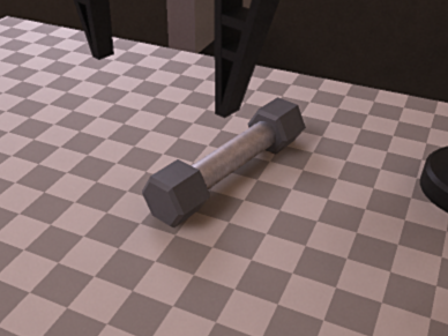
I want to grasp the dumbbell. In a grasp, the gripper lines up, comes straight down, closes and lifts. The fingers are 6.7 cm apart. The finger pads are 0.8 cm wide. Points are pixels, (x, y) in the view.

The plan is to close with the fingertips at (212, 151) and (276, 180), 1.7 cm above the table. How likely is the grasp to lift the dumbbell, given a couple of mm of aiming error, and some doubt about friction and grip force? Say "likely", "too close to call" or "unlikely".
likely
